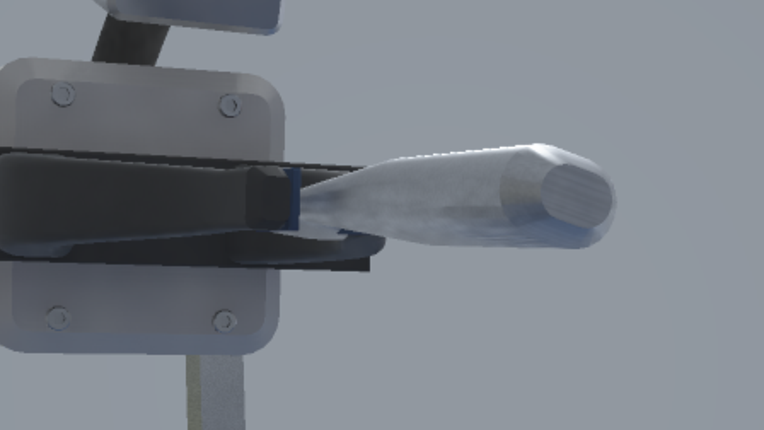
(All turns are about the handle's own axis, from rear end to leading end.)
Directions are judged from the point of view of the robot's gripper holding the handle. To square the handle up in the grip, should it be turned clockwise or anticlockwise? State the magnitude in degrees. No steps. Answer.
clockwise, 15°
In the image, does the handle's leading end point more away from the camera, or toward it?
toward
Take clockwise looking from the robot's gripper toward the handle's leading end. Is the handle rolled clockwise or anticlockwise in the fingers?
anticlockwise
